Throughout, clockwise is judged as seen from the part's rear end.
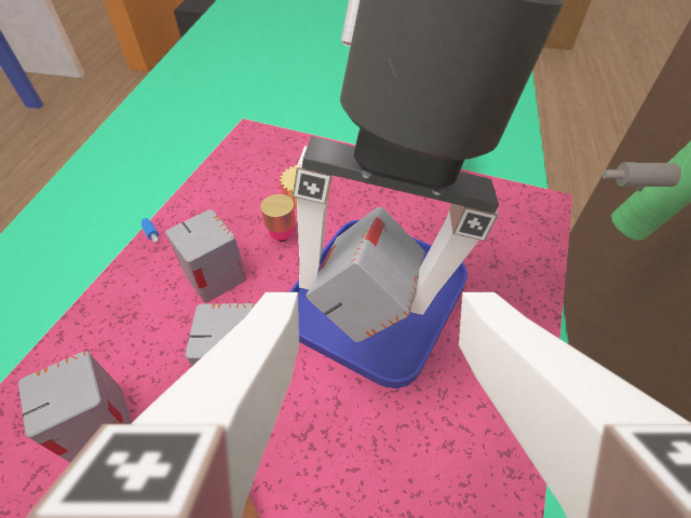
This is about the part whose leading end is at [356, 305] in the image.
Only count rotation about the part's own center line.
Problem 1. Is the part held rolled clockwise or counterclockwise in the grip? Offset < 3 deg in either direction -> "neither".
counterclockwise
